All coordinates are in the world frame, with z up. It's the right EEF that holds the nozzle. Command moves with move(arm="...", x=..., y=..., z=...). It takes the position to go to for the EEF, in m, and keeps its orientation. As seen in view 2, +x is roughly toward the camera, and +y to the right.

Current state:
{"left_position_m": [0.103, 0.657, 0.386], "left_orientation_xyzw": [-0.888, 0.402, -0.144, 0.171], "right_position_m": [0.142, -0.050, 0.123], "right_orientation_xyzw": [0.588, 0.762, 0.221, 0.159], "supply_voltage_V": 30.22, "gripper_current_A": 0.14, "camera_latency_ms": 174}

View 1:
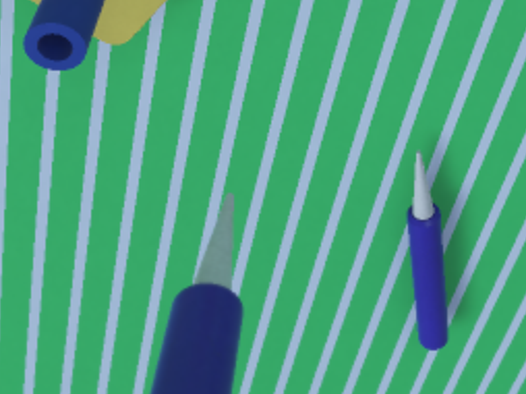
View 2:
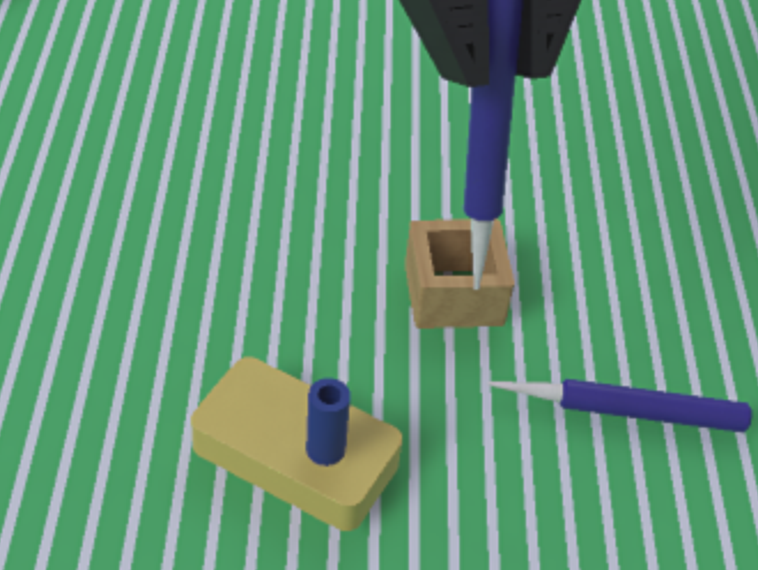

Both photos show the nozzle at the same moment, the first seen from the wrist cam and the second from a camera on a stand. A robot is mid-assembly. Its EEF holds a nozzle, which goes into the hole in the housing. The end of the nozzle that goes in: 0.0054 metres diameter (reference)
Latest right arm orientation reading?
[0.588, 0.762, 0.221, 0.159]

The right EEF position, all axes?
[0.142, -0.050, 0.123]

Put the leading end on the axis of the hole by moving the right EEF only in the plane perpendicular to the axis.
move(arm="right", x=0.148, y=-0.082, z=0.123)

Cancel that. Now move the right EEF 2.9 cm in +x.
move(arm="right", x=0.171, y=-0.050, z=0.123)
